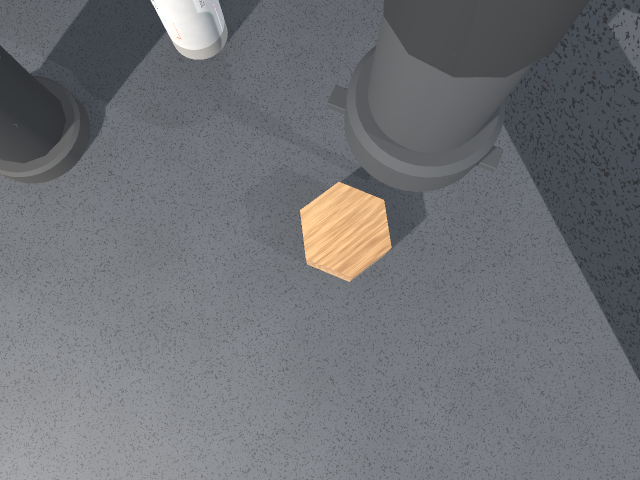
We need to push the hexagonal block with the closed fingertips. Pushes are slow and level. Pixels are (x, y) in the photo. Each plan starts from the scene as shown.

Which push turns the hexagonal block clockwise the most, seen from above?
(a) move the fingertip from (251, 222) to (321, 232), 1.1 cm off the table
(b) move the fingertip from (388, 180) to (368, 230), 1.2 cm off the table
(b)

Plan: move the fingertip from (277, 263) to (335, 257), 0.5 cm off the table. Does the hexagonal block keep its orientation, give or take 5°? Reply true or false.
false

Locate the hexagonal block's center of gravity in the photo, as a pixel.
(344, 233)

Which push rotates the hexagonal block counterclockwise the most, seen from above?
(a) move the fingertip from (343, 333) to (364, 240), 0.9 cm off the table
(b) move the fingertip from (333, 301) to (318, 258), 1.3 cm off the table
(a)

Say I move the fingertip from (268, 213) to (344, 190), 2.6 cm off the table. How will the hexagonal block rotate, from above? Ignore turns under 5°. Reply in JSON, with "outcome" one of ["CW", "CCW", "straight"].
{"outcome": "CW"}

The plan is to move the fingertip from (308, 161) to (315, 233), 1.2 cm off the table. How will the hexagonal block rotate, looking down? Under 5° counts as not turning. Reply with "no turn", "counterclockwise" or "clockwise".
counterclockwise

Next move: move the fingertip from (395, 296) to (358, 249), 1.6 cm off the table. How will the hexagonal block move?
It slides along with almost no turn.

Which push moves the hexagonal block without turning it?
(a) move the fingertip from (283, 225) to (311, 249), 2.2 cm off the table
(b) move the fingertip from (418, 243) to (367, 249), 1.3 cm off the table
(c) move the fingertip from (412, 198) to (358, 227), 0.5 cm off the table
(c)

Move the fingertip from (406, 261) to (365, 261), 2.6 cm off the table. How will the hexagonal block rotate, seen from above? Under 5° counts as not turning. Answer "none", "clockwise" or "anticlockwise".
clockwise

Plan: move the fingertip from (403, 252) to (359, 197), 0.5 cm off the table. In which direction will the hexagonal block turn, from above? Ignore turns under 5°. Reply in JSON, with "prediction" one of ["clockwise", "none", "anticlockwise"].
{"prediction": "anticlockwise"}
